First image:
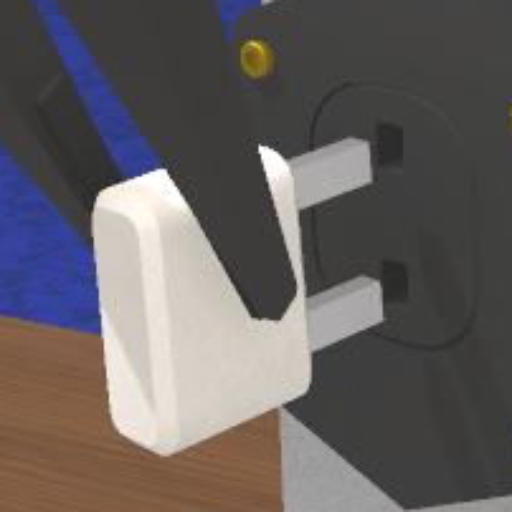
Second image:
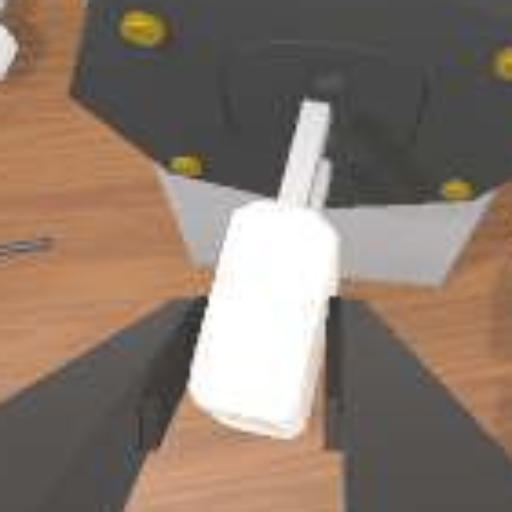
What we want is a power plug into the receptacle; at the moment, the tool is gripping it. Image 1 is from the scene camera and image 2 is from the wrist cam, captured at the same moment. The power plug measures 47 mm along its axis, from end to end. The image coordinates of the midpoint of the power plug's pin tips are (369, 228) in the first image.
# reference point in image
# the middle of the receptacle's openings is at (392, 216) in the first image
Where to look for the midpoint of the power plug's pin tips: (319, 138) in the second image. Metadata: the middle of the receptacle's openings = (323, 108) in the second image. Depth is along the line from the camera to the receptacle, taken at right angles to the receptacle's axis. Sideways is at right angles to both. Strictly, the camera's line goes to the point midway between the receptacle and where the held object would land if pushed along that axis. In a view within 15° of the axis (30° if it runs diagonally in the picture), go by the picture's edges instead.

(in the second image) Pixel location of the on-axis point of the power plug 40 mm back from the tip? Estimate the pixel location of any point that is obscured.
(259, 378)

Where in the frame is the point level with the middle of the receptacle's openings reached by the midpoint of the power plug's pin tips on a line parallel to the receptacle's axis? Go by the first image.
(391, 217)

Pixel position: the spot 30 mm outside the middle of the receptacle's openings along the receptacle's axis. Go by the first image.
(262, 277)

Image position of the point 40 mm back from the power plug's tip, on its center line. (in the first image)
(162, 311)

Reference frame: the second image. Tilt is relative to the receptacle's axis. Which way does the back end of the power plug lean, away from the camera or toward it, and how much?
Away from the camera, 2 degrees.

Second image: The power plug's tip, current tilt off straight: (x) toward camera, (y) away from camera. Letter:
x

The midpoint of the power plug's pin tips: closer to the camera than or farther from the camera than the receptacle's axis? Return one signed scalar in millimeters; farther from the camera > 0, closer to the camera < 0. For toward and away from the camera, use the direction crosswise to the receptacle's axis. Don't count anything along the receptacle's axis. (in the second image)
0.2

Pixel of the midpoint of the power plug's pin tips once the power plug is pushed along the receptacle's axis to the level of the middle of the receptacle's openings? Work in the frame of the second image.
(322, 109)

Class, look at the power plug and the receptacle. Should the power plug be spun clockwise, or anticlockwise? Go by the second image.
clockwise

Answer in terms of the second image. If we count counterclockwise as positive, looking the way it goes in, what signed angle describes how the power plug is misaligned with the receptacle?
2°

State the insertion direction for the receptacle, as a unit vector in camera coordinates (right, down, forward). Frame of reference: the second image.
[0.08, -0.93, 0.36]

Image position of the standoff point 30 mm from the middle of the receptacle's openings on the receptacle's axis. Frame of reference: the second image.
(305, 282)

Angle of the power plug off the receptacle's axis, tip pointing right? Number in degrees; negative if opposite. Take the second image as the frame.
8

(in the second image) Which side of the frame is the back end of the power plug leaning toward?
Left

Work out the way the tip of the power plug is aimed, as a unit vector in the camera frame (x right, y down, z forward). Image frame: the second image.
[0.22, -0.92, 0.33]
